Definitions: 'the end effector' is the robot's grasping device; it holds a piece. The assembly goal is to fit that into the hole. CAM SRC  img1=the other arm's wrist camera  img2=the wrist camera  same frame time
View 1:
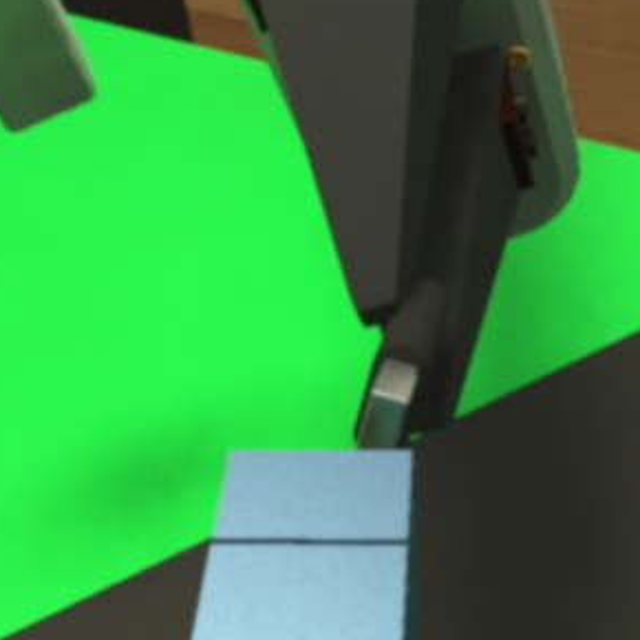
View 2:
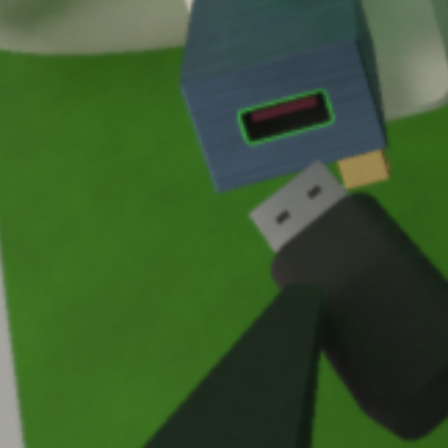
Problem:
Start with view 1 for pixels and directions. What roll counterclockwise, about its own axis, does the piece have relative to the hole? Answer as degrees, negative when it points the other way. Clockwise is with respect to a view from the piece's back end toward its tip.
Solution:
16
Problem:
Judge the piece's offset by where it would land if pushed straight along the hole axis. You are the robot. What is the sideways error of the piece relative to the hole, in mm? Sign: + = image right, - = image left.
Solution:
+4.3 mm
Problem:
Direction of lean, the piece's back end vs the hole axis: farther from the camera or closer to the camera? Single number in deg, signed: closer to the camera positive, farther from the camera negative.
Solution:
-19
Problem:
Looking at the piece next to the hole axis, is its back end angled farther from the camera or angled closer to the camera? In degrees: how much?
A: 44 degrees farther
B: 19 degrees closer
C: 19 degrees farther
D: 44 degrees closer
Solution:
C
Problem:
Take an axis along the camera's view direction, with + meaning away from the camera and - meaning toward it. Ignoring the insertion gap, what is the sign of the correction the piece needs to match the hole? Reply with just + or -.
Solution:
+
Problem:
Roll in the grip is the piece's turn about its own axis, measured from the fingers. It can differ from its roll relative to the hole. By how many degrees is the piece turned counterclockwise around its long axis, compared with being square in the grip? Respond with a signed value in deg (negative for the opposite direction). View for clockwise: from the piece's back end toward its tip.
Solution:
32
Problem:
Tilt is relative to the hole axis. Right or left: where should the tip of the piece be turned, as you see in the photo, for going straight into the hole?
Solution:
right
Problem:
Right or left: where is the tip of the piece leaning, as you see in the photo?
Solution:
left
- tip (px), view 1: (377, 440)
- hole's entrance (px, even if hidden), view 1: (330, 534)
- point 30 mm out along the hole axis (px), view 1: (349, 362)
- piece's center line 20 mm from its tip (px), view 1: (397, 382)
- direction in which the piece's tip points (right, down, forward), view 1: [-0.09, 0.41, -0.91]
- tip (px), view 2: (291, 196)
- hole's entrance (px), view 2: (285, 117)
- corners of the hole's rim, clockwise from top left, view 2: (238, 112), (323, 90), (332, 121), (248, 143)
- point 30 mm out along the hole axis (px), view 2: (286, 228)
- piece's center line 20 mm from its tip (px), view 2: (348, 269)
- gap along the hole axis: 14.8 mm
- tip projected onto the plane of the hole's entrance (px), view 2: (291, 143)
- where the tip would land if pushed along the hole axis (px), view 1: (369, 532)
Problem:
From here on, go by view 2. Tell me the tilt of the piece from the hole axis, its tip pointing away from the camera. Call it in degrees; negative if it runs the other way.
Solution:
1
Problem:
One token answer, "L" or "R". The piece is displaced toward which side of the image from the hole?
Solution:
R
